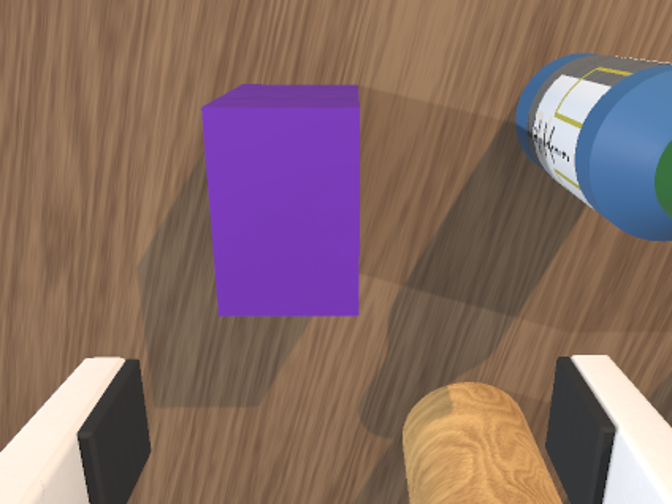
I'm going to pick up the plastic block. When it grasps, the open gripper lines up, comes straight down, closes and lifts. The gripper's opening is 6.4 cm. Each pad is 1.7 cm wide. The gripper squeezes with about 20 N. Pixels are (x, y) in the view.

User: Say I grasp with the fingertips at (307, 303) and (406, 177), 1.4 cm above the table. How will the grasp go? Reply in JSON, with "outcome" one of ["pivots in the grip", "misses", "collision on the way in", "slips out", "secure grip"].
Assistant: {"outcome": "slips out"}
